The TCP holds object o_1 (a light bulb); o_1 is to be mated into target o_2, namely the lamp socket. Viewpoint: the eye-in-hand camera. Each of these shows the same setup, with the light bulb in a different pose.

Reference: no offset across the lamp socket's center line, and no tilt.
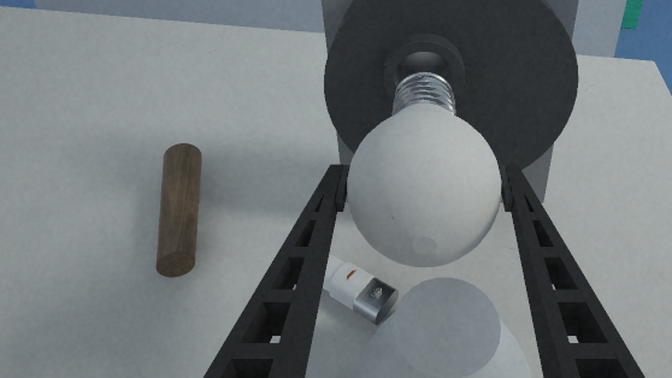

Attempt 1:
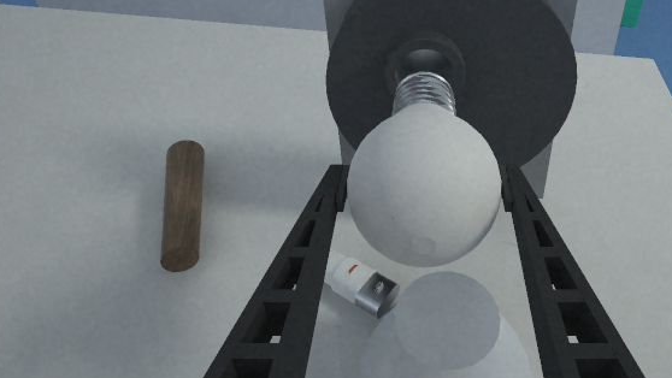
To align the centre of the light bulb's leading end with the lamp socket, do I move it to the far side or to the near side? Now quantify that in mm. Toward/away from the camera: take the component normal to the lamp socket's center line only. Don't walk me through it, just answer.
far side, 0.6 mm
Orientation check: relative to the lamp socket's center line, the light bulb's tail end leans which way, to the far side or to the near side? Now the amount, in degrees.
0°
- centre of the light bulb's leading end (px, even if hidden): [424, 96]
